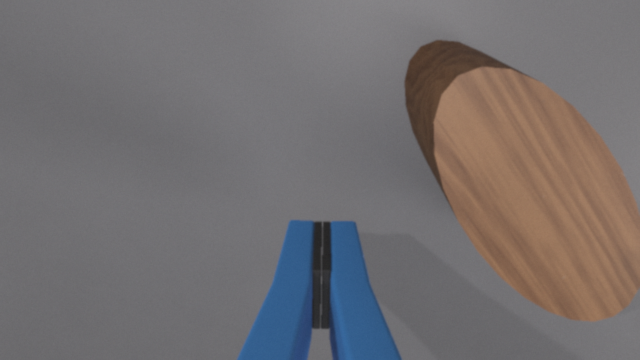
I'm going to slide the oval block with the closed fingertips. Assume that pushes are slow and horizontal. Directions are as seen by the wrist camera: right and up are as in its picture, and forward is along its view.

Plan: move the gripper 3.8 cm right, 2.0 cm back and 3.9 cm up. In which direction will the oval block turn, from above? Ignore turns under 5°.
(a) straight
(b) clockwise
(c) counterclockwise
b
